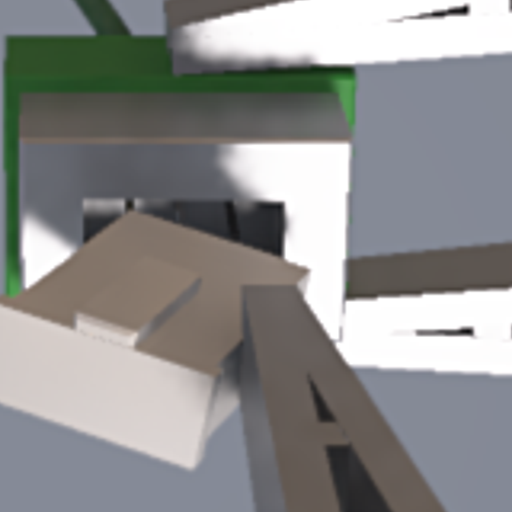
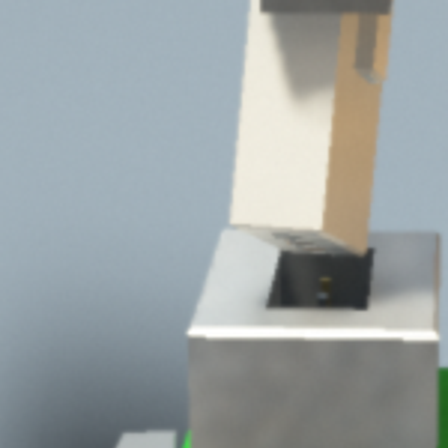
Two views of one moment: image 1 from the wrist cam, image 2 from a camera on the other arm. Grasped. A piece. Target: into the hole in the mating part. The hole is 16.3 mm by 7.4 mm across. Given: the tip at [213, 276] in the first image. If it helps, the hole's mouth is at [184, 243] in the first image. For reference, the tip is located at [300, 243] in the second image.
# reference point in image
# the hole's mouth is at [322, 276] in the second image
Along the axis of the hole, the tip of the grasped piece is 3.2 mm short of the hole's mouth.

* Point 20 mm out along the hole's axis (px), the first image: [196, 342]
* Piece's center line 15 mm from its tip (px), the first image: [150, 332]
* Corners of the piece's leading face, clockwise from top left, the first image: [132, 208], [314, 267], [295, 344], [115, 284]
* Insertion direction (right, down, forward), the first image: [-0.01, -0.40, 0.92]
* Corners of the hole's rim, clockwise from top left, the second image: [280, 246], [374, 247], [367, 310], [265, 308]
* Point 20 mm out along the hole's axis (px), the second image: [322, 11]
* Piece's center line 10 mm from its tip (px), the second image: [313, 108]
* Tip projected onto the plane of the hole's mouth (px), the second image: [300, 284]
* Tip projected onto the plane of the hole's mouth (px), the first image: [211, 261]
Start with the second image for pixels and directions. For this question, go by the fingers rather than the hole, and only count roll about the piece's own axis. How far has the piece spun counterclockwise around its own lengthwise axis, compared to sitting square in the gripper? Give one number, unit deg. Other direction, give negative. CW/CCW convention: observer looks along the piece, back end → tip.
-12
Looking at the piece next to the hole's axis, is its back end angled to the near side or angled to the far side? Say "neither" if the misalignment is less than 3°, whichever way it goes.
Far side
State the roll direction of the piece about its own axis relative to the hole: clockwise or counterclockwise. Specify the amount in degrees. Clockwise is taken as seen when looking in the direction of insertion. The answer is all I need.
11° clockwise
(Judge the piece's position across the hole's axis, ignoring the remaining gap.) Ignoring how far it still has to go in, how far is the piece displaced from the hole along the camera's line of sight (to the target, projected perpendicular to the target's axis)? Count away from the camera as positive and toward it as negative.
-2 mm
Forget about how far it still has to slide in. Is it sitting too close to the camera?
Yes
